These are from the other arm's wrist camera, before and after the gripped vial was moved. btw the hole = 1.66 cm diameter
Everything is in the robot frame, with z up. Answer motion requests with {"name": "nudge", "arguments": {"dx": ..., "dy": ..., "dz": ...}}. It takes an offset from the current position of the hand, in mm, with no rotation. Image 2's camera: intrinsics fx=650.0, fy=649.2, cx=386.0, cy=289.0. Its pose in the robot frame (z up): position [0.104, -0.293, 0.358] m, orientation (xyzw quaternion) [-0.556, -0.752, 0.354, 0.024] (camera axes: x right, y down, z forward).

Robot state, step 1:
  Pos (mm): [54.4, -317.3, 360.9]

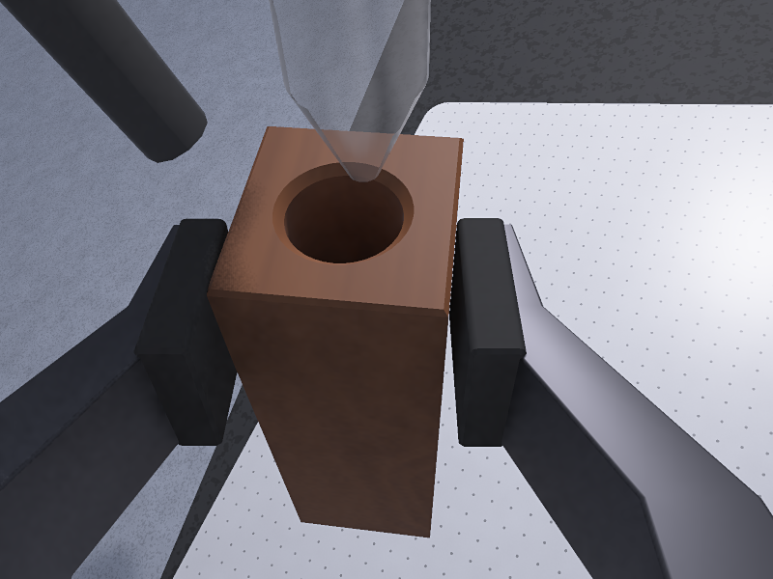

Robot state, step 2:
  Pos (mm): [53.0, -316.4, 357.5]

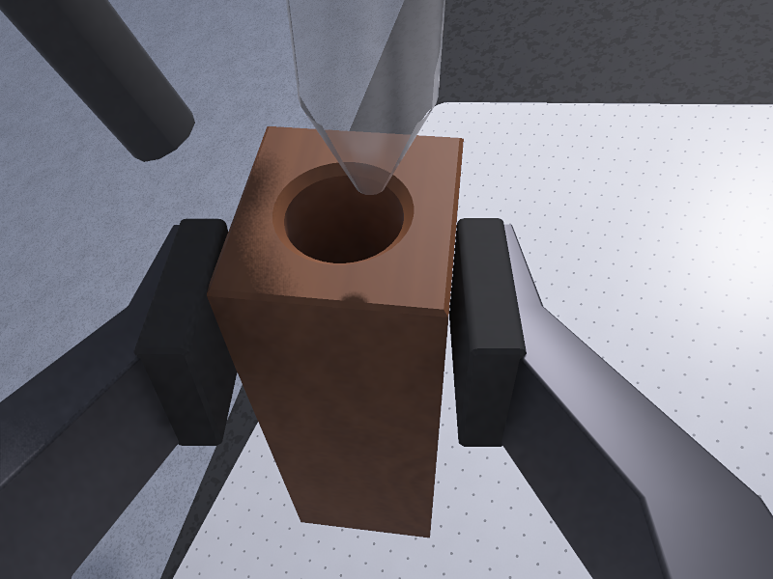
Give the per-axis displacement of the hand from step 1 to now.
[-1.4, 0.9, -3.4]
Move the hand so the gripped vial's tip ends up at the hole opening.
{"name": "nudge", "arguments": {"dx": -1.6, "dy": -8.5, "dz": -7.5}}
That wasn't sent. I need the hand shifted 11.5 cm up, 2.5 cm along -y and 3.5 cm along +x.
{"name": "nudge", "arguments": {"dx": 35.0, "dy": -25.0, "dz": 115.0}}
